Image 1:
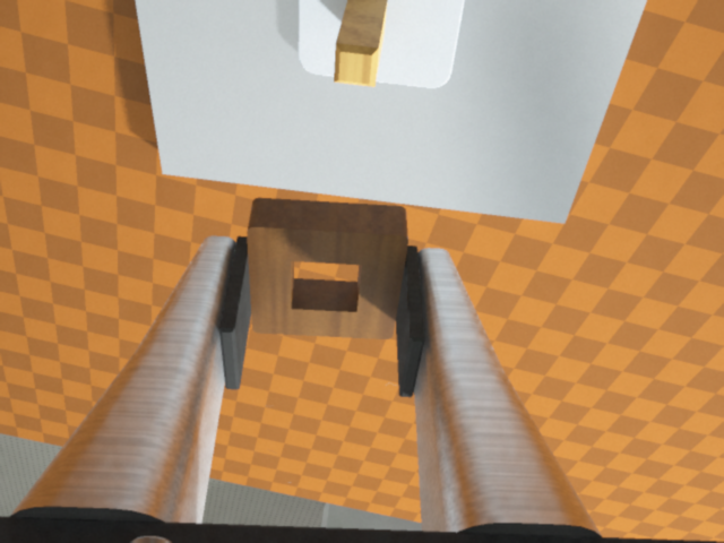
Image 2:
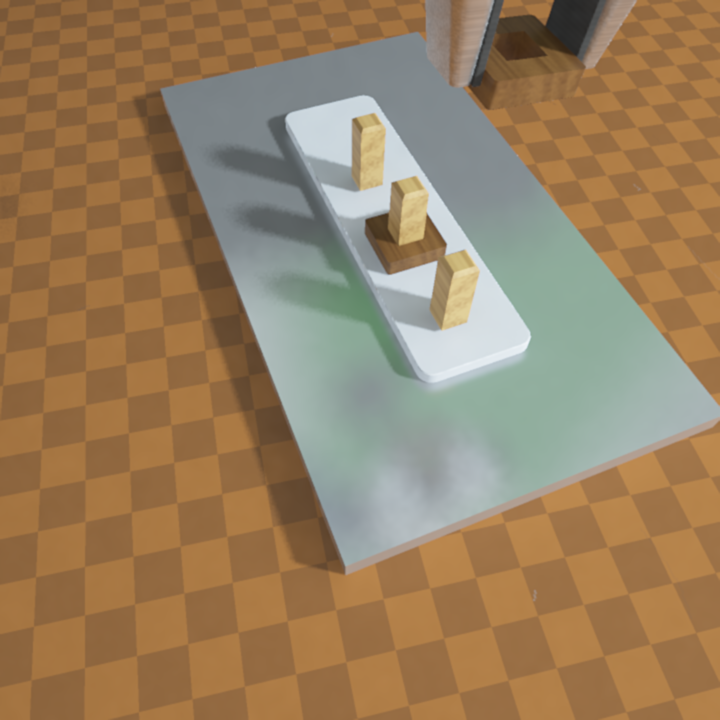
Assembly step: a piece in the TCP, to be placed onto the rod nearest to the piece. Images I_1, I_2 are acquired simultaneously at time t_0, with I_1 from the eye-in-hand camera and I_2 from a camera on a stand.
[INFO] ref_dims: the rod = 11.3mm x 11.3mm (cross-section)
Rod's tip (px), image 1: [355, 68]
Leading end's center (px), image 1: [327, 256]
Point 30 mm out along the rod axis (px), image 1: [340, 131]
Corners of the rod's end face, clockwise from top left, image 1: [340, 51], [372, 55], [369, 84], [338, 80]
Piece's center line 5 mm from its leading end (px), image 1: [326, 275]
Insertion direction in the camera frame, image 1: [0.10, -0.69, 0.71]
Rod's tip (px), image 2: [459, 261]
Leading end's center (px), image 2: [506, 75]
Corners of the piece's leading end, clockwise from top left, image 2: [439, 53], [524, 42], [576, 97], [487, 111]
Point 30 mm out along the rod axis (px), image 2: [472, 197]
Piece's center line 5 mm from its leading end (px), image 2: [512, 57]
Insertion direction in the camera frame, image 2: [-0.01, 0.55, 0.83]
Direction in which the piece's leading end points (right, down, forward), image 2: [-0.10, 0.58, 0.81]
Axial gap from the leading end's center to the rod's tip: 72.5 mm
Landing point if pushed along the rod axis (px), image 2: [466, 258]
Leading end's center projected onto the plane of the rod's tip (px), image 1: [365, 69]

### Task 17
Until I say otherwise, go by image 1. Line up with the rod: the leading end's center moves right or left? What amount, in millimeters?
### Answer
Left, 2.7 mm

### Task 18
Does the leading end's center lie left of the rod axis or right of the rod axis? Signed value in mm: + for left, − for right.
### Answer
-2.7

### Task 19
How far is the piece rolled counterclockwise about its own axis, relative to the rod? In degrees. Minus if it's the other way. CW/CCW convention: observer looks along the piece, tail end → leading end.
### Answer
0

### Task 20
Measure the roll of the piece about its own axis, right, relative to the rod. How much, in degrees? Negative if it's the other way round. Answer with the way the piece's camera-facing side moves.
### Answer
0

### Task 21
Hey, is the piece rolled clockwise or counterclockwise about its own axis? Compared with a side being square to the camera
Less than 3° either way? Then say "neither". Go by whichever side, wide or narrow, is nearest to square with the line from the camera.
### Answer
neither

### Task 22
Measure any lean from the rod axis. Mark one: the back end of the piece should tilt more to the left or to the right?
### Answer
left

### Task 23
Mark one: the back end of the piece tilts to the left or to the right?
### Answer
right

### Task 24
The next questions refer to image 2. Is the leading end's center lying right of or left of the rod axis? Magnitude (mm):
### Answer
Right, 2.2 mm

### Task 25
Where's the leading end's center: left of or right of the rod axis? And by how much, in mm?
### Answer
Right, 2.2 mm
